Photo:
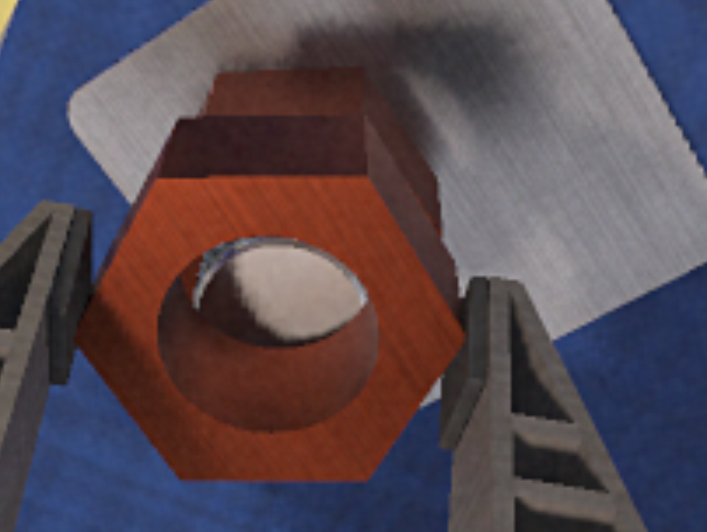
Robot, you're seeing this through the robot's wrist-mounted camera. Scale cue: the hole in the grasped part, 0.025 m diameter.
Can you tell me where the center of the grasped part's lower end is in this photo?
(277, 261)

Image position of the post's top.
(280, 320)

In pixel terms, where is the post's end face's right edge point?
(362, 331)

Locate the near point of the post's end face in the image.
(290, 247)

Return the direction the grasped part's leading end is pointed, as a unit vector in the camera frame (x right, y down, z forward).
[0.05, -0.46, 0.89]

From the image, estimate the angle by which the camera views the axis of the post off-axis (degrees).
30

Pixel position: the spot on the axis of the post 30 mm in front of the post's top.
(262, 454)

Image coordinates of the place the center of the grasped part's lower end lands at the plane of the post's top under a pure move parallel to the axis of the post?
(278, 251)

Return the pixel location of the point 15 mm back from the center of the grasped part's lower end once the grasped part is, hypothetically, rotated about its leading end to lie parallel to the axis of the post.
(268, 321)

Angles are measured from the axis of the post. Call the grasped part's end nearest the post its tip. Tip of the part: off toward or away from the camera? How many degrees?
Away, 3°

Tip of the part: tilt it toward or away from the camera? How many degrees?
Toward, 3°

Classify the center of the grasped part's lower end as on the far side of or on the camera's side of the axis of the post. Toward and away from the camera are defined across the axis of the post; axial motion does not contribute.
Camera's side

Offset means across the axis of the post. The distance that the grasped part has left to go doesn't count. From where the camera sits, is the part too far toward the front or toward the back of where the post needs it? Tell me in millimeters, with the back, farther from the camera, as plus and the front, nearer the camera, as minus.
-10.0 mm
